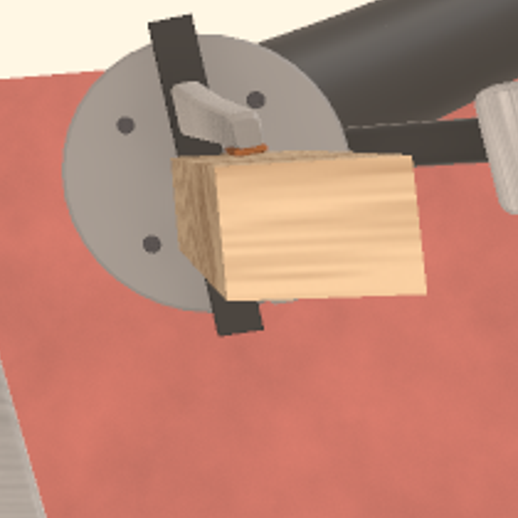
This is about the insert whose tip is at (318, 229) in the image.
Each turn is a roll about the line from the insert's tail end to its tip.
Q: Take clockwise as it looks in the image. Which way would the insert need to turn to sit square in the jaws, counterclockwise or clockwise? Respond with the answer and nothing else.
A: Counterclockwise
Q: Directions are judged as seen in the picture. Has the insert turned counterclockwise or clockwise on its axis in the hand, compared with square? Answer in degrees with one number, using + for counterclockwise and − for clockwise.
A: -7
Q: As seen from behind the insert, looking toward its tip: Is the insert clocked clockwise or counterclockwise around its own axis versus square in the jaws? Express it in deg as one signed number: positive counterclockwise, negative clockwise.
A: 7
